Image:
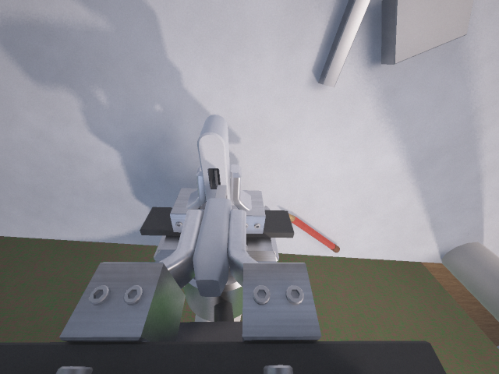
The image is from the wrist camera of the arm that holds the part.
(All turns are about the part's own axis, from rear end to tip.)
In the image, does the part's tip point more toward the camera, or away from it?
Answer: Away
